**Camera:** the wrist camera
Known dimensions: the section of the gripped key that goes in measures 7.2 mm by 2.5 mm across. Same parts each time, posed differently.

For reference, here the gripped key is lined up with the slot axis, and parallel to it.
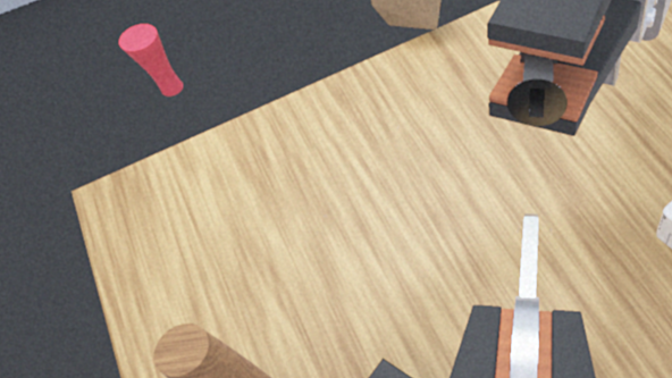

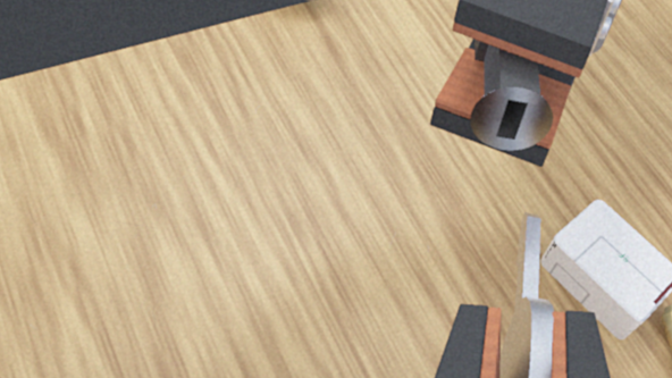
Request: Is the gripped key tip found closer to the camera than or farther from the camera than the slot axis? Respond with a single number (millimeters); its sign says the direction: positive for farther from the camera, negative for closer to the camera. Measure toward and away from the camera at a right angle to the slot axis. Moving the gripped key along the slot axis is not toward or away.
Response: 23.7
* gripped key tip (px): x=529, y=217
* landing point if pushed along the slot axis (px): x=529, y=216
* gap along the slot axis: 0.3 mm

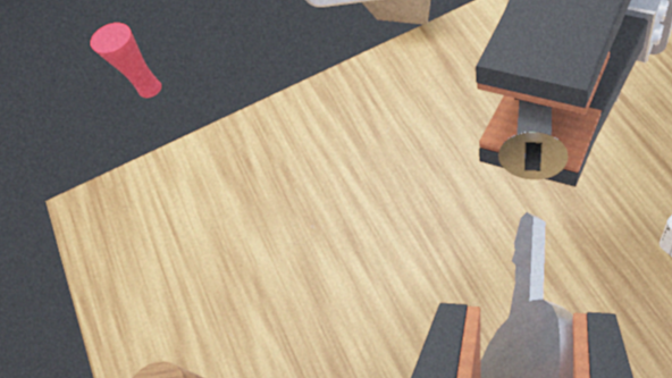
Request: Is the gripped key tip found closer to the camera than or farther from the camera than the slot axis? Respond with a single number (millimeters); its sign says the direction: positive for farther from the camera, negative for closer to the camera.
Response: 4.0
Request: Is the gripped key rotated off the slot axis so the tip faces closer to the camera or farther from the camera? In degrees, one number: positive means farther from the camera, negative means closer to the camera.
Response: 2
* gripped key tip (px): x=529, y=217
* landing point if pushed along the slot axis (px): x=530, y=170
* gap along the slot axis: 11.6 mm

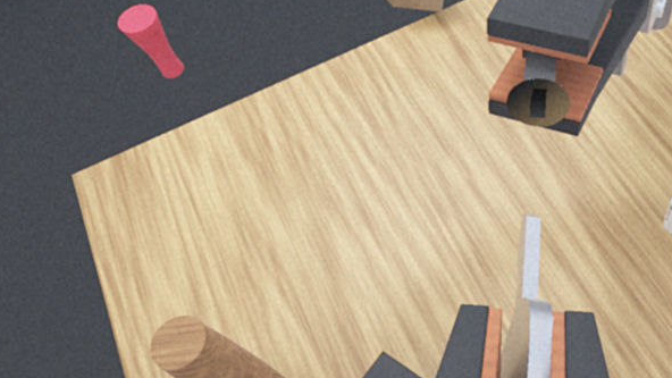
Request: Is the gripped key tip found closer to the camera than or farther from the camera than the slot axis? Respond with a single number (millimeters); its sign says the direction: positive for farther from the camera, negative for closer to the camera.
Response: 3.6
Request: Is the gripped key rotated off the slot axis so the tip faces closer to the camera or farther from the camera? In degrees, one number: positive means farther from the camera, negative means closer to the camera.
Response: 2
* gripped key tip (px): x=529, y=217
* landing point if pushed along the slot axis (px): x=536, y=115
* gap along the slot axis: 27.5 mm
